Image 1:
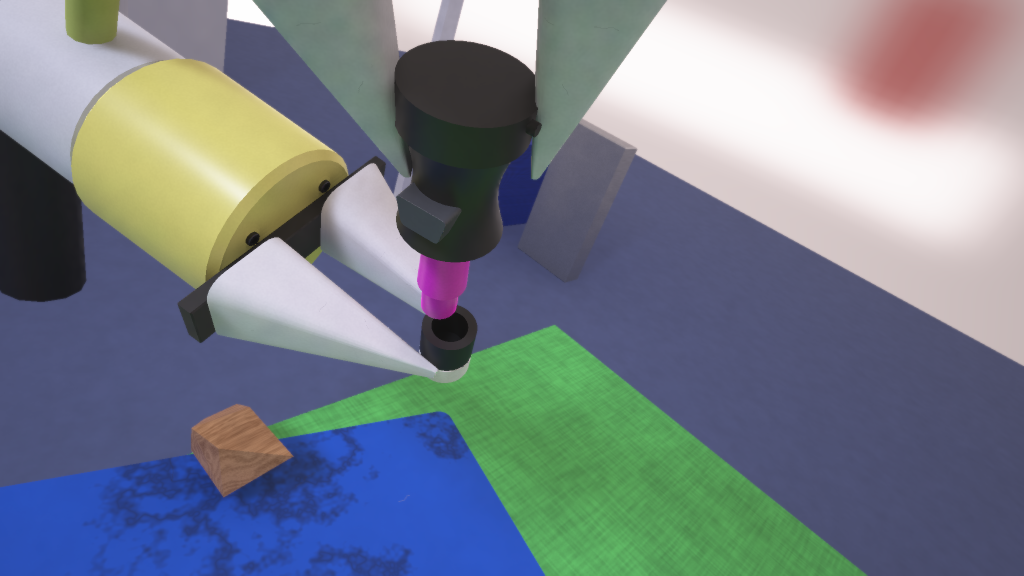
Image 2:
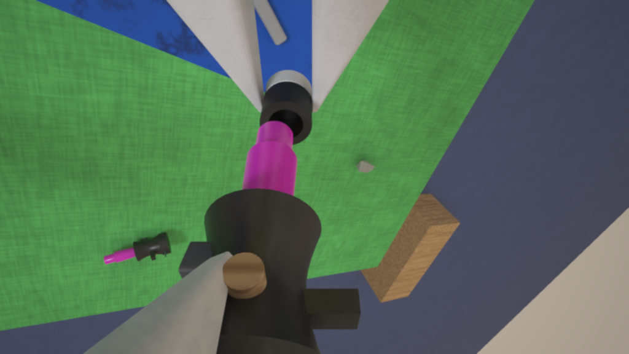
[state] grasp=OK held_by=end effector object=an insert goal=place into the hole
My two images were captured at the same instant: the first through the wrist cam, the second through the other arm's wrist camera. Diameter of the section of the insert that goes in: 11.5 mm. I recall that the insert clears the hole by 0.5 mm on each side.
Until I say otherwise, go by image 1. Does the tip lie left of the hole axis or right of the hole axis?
Left
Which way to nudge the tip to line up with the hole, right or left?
Right
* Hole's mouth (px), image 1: [449, 326]
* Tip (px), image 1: [438, 305]
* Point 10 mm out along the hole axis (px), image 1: [452, 309]
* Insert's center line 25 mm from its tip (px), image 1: [445, 254]
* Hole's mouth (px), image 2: [285, 124]
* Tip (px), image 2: [275, 135]
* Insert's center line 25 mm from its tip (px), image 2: [268, 189]
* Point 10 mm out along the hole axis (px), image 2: [284, 141]
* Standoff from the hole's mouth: 11.7 mm
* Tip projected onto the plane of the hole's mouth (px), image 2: [277, 115]
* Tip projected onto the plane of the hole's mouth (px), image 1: [435, 325]
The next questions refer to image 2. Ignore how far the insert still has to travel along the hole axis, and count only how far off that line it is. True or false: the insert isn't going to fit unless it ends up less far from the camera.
False
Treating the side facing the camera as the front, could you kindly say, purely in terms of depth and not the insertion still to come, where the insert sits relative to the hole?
In front of it
